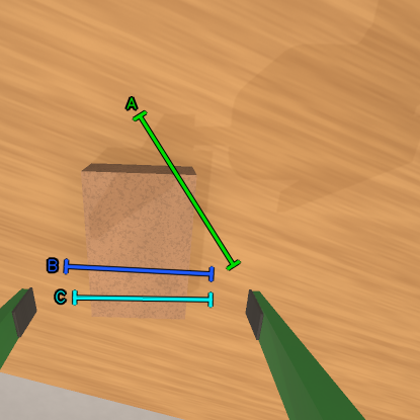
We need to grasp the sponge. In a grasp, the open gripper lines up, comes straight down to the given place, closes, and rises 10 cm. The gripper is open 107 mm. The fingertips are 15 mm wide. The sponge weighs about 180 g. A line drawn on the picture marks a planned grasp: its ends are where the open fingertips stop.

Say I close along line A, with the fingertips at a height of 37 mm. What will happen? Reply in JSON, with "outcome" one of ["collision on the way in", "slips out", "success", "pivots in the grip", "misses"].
{"outcome": "misses"}
